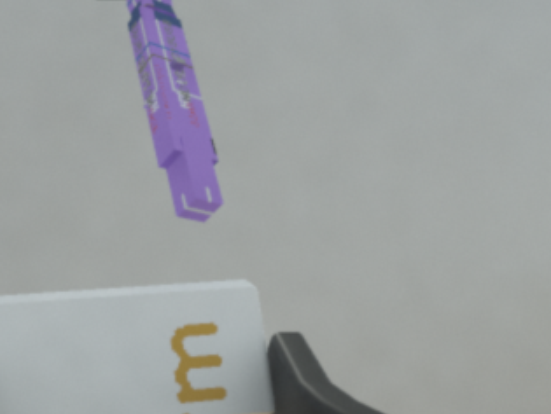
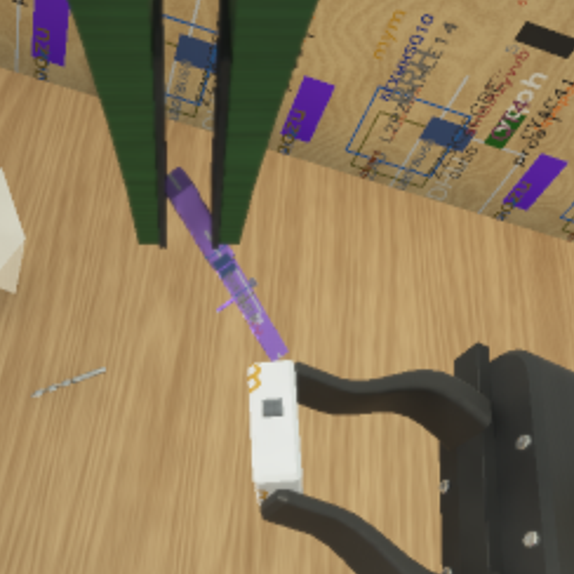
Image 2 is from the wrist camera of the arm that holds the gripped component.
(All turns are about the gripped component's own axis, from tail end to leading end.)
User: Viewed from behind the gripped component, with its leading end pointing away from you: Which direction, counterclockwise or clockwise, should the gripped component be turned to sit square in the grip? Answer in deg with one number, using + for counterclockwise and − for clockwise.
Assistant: -26

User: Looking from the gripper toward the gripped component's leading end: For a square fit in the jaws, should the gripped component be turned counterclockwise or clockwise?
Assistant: Clockwise

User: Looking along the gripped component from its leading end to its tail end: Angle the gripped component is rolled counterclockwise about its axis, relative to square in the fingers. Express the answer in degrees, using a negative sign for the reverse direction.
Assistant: -26

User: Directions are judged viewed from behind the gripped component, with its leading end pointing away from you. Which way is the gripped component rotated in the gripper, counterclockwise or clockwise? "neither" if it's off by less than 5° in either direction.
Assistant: Counterclockwise

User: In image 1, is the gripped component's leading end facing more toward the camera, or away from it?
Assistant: Toward
